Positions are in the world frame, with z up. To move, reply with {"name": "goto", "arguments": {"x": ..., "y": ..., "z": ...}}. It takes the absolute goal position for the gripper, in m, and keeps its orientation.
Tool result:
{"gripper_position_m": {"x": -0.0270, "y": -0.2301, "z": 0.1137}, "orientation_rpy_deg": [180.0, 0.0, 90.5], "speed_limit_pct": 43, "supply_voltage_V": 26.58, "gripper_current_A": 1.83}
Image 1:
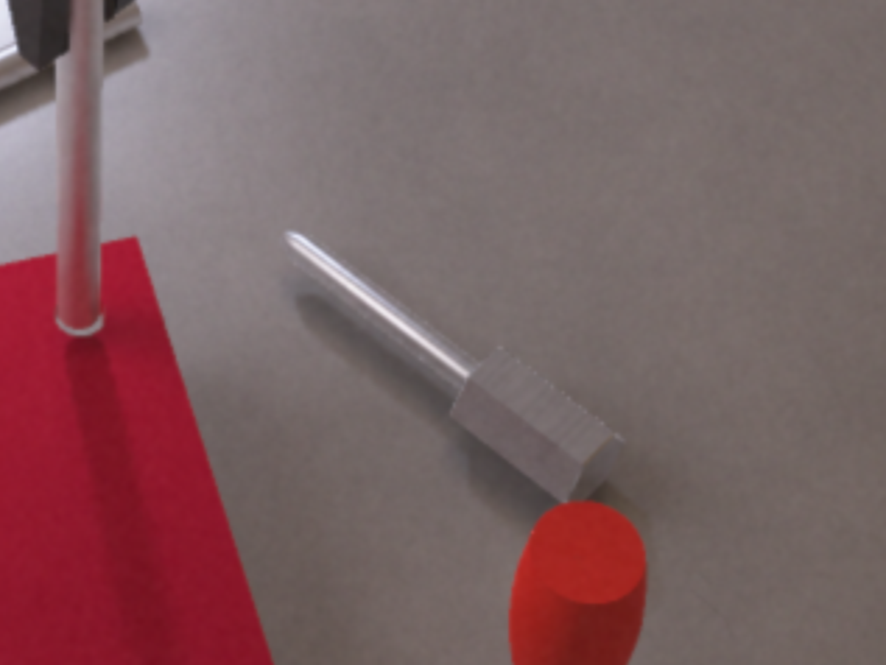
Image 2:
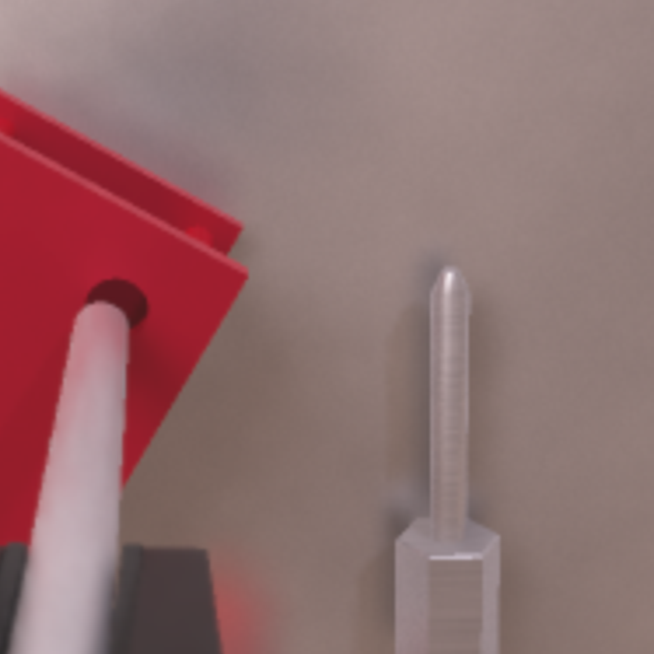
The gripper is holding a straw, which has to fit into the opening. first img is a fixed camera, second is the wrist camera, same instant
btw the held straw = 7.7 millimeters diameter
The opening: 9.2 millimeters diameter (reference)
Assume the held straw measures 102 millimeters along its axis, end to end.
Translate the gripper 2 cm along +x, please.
{"name": "goto", "arguments": {"x": -0.0070, "y": -0.2301, "z": 0.1137}}
